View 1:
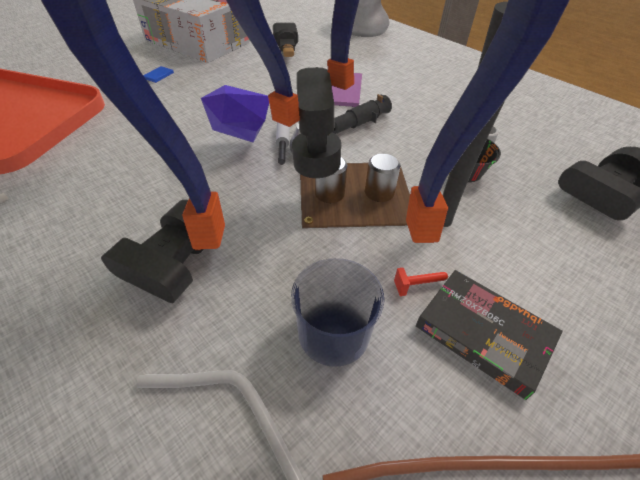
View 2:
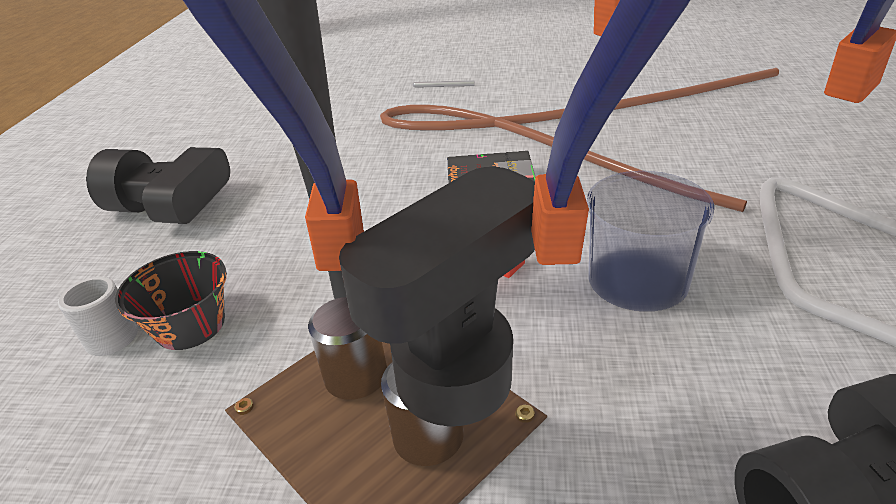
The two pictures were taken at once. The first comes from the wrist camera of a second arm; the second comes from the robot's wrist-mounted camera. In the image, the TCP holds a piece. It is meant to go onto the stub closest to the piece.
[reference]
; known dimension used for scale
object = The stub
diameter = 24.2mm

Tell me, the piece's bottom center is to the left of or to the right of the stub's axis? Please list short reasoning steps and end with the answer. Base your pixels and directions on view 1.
Bottom at (317, 163), stub at (331, 162)
Gap along the axis ≈ 2.9 mm
Pushed straight on, it lands at (317, 166)
Its miss has a component of 14.0 px to the left
Scale that way ≈ 1.34 px/mm
Offset = 14.0 / 1.34 = 10.4 mm
=> left

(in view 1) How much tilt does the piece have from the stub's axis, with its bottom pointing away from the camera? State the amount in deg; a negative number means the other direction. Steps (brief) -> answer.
Bottom at (317, 163)
50 mm back along its center line: (314, 100)
If it were straight, that would be at (318, 100)
The difference has a component of 0.2 px nearer to the camera
At about 0.78 px/mm, that's 0.2 / 0.78 = 0.3 mm
Its top leans asin(0.3 / 50) = 0° that way
=> 0

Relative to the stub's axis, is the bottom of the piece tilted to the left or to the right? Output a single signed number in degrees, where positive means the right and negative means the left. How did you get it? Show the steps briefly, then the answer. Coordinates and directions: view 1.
Bottom at (317, 163)
50 mm back along its center line: (314, 100)
If it were straight, that would be at (318, 100)
The difference has a component of 3.8 px to the left
At about 1.56 px/mm, that's 3.8 / 1.56 = 2.4 mm
Its top leans asin(2.4 / 50) = 3° that way, so its bottom points to the right
=> 3

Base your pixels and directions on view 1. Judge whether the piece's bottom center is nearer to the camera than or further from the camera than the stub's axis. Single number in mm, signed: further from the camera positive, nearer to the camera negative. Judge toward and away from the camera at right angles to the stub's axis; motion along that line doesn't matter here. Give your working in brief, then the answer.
View 1: bottom at (317, 163), stub at (331, 162)
View 2: bottom at (453, 377), stub at (418, 374)
Let g be the gap along the axis, d the offset away from view 1's camera, and s the offset to the right in view 1
s ≈ -10.5 mm
In view 1 it looks -1.1 mm out along the axis: 0.8 g + 0.6 d + 0.01 s = -1.1
In view 2 it looks -2.6 mm out along the axis: 0.67 g - 0.38 d + 0.64 s = -2.6
Solving: g = 3.0 mm, d = -5.6 mm
=> -5.6
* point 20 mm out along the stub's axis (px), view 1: (332, 139)
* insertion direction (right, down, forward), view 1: [-0.02, 0.68, 0.74]
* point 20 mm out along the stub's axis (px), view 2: (411, 328)
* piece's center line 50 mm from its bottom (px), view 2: (446, 248)
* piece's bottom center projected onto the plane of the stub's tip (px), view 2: (454, 384)

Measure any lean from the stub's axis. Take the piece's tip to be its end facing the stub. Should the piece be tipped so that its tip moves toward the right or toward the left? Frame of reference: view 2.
Its tip should move toward the right.

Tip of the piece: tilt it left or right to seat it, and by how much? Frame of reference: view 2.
Right by 2°
